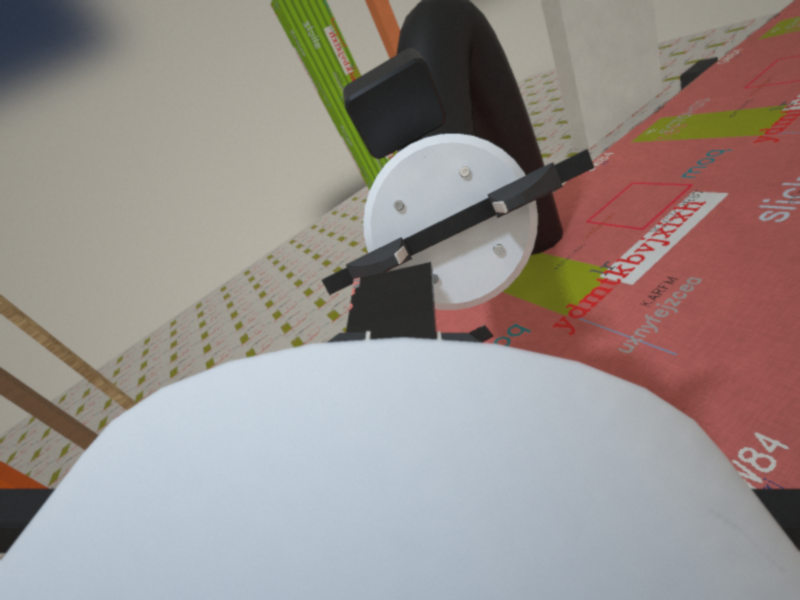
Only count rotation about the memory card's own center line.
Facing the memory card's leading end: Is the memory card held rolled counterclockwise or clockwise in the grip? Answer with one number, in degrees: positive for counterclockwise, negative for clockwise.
-17
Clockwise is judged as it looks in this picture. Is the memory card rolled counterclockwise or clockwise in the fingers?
counterclockwise
